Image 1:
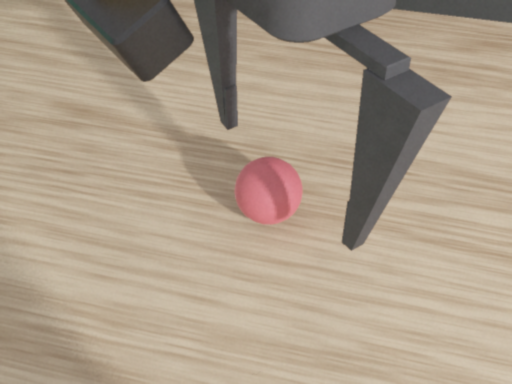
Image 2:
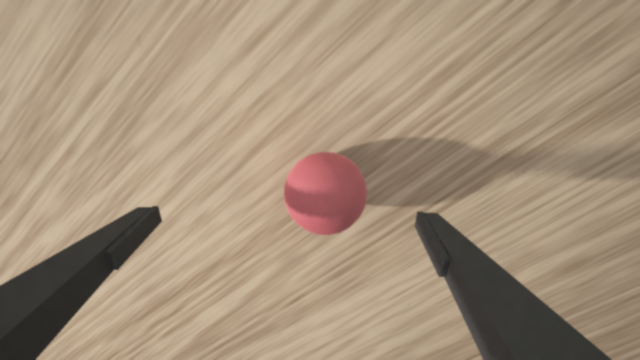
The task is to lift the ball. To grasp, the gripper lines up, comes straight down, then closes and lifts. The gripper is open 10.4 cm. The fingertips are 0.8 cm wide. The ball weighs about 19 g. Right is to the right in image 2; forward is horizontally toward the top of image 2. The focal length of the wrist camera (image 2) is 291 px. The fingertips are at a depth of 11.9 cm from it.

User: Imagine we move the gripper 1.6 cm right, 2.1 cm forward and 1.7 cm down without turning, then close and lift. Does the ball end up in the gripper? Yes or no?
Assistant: No

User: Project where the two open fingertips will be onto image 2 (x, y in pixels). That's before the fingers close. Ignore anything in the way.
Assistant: (206, 150) and (448, 155)
